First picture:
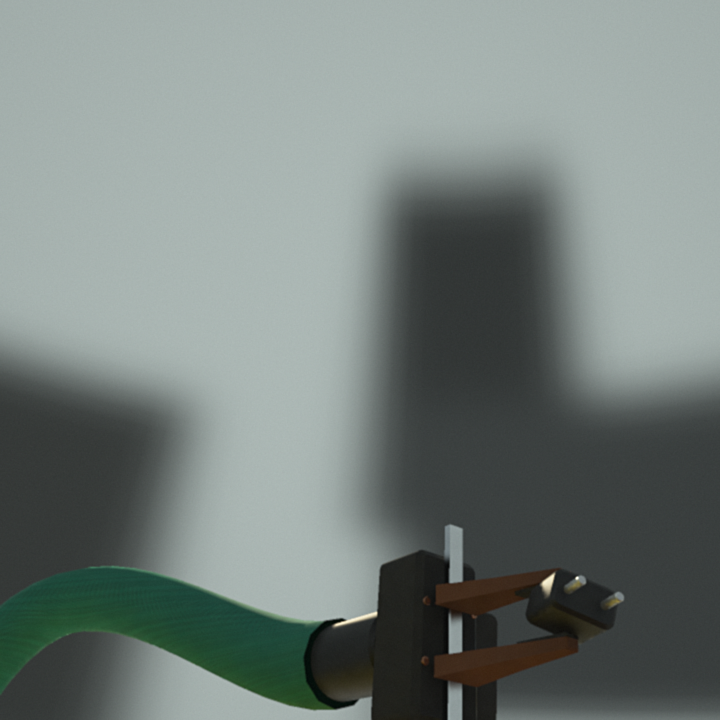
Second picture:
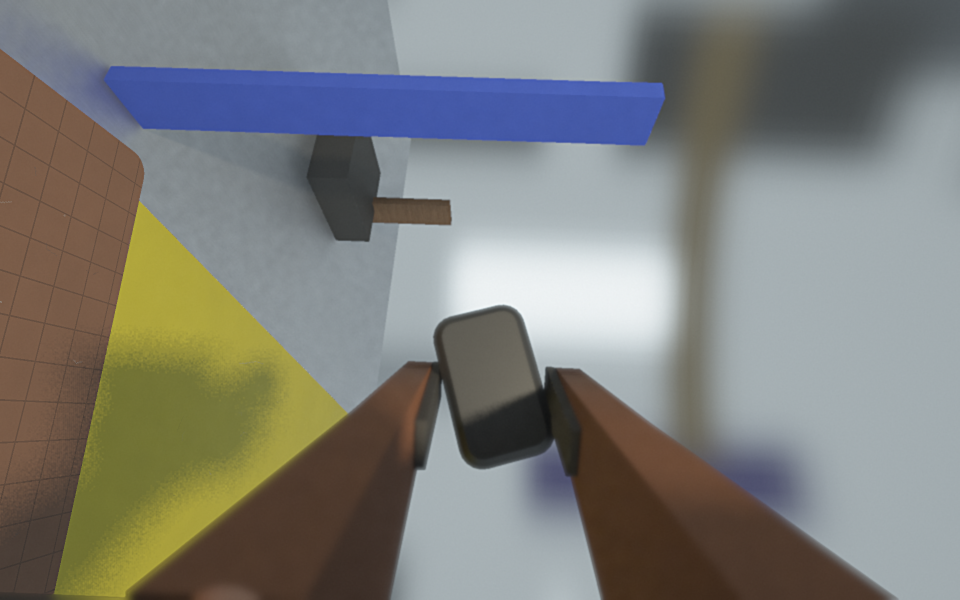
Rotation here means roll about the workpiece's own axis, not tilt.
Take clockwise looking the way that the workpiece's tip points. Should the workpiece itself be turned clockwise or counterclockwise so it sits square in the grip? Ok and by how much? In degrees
clockwise, 17 deg
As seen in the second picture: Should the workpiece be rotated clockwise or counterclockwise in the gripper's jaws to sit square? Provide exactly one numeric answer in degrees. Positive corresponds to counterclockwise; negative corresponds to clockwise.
-17
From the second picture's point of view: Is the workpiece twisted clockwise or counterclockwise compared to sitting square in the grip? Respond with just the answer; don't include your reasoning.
counterclockwise
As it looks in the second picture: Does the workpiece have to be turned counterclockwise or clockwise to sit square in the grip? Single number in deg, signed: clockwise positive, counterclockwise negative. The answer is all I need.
17
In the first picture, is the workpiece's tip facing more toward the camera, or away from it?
toward
